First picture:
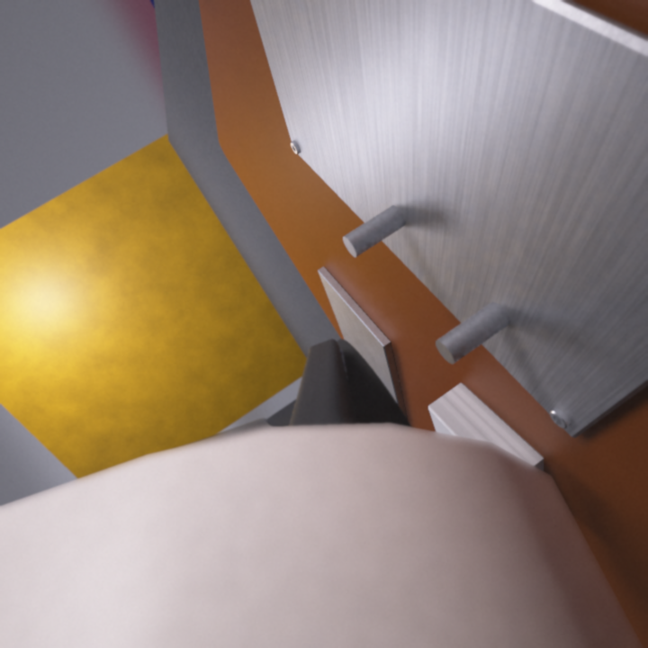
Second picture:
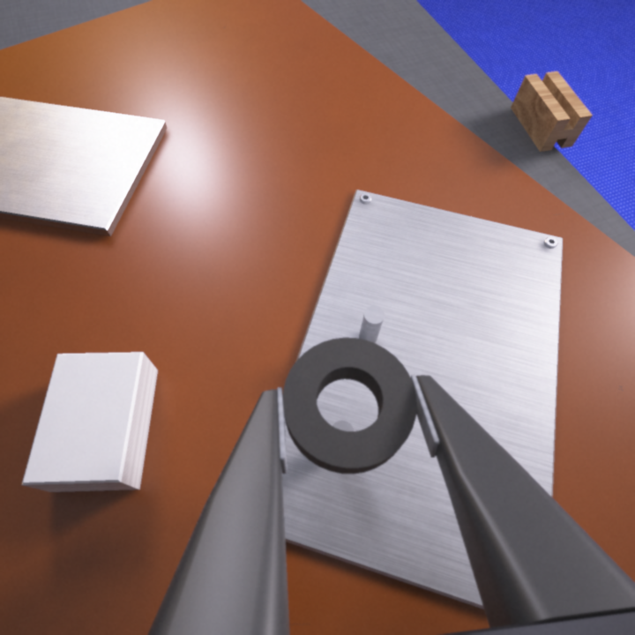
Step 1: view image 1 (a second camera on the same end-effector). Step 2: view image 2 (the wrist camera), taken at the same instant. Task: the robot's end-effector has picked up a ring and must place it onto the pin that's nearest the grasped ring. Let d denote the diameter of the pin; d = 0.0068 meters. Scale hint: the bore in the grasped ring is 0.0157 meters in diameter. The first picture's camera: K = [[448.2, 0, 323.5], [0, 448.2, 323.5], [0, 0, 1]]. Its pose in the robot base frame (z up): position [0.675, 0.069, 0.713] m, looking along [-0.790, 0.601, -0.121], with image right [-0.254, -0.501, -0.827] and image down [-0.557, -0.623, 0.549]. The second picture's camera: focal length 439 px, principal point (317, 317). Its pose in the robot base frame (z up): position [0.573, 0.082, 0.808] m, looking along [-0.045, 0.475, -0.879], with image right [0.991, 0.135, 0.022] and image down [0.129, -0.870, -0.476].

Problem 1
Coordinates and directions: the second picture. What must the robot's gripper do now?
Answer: It's lined up and straight, so guide it straight on.
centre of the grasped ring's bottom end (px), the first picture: (378, 393)
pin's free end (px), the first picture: (444, 352)
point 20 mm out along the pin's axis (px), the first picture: (376, 399)
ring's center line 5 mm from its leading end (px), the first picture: (361, 405)
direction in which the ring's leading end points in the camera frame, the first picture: [0.83, -0.55, 0.12]
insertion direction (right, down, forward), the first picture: [0.83, -0.55, 0.12]
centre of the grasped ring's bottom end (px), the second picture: (346, 408)
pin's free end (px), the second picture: (342, 432)
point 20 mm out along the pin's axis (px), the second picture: (348, 412)
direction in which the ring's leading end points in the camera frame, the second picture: [-0.02, 0.48, 0.88]
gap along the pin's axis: 18.7 mm
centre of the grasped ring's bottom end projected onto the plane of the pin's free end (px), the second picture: (341, 427)
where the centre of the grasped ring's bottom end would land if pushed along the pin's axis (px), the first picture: (441, 349)
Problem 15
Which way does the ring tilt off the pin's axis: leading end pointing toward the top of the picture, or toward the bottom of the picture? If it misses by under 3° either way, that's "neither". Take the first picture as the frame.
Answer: neither
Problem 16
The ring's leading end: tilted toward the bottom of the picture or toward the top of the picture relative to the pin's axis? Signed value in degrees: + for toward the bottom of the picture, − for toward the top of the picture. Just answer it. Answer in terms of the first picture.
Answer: 0
